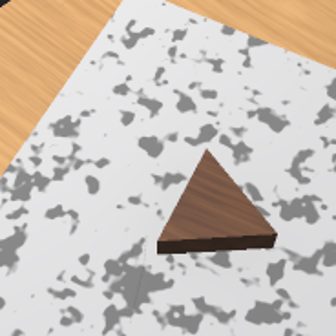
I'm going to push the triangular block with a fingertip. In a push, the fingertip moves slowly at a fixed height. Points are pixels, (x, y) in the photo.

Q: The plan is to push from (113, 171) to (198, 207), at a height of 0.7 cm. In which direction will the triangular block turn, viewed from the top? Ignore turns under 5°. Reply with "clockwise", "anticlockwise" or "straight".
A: straight
